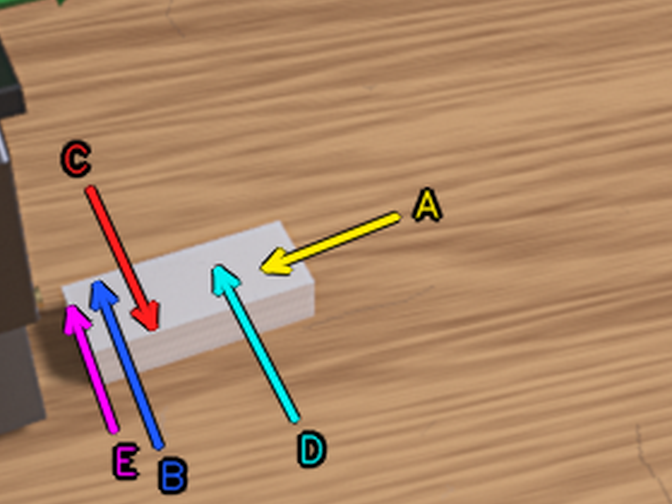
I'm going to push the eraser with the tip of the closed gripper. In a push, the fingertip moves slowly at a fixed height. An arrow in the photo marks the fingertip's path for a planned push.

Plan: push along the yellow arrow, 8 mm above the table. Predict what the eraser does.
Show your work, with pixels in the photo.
The push goes from [396, 216] to [266, 267].
In the photo, it goes mostly left.
The center of mass is at [189, 301].
The push's line passes through the center of mass.
Pushing left, through the center of mass, slides it with almost no turn.
Answer: It slides along with almost no turn.
